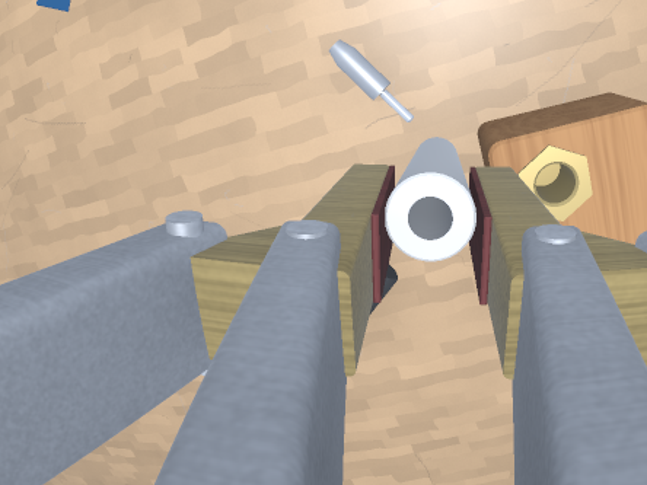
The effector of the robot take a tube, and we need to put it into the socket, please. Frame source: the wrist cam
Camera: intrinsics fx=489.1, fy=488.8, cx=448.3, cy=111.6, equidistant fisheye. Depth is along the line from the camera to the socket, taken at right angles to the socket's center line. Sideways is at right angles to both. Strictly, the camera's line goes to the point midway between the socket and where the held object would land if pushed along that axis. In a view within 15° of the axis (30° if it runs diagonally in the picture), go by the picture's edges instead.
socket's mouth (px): (556, 184)
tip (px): (436, 158)
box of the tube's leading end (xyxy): [415, 137, 457, 179]
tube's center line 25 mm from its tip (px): (435, 167)
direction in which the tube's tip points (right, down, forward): [-0.01, -0.01, 1.00]
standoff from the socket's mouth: 9.4 mm
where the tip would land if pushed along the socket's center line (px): (436, 152)

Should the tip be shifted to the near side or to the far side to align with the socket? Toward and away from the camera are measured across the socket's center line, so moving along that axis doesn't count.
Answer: far side

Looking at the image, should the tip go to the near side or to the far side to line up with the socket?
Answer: far side

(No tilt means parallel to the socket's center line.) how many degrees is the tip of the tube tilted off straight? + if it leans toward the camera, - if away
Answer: -7°

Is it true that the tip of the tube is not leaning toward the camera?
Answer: Yes
